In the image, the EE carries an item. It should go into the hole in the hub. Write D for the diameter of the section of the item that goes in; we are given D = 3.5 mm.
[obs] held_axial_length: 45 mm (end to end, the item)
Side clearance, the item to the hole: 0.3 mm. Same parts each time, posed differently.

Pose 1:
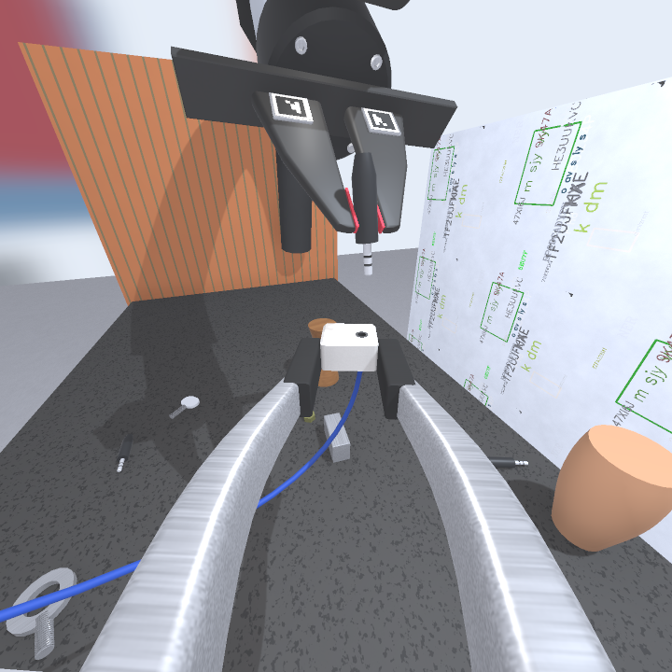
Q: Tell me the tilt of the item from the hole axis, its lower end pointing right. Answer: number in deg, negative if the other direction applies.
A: 5

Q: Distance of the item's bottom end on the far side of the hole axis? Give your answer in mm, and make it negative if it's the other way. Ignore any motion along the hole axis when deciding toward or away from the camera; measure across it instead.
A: 0.6

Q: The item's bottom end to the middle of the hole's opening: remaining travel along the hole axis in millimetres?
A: 29.6 mm

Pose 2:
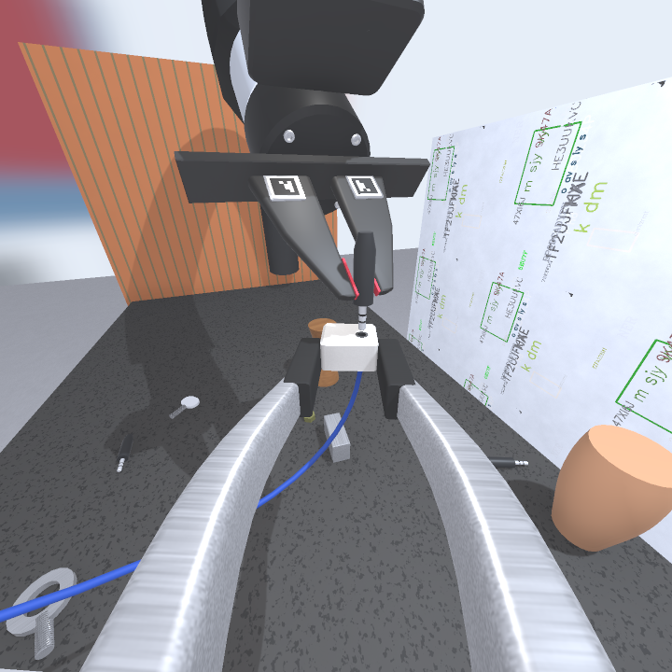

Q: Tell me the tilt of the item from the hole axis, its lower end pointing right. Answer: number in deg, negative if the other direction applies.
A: 0

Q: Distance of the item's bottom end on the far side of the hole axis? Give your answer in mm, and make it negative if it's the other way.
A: 0.0

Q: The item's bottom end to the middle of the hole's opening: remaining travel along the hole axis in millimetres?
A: 2.8 mm

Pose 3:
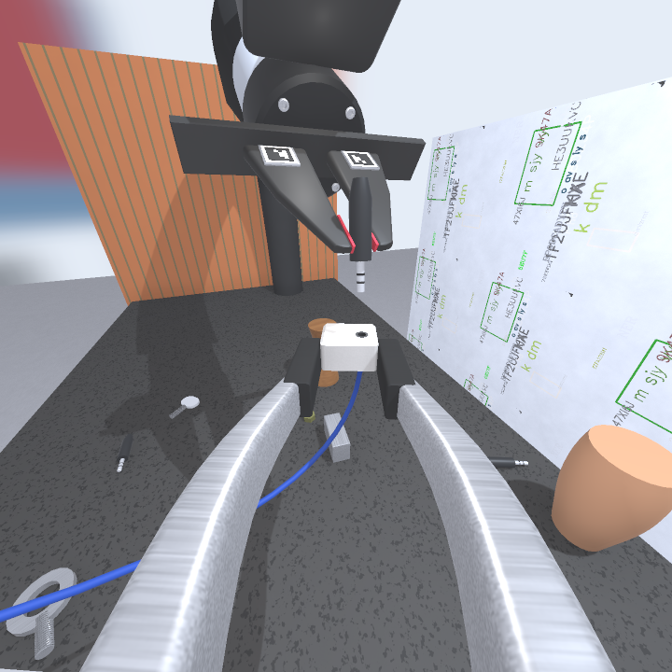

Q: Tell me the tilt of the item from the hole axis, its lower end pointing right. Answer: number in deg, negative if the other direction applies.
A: 2

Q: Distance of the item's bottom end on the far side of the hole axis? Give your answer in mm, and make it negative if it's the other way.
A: -1.2

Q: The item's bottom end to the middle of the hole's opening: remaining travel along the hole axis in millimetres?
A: 22.1 mm
